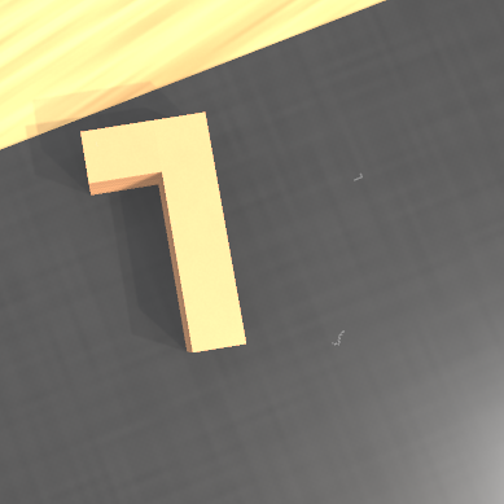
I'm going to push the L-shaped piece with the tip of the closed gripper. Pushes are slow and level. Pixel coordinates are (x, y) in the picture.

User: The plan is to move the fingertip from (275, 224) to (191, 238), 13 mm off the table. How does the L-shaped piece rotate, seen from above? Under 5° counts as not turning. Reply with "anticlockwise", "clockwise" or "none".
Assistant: clockwise
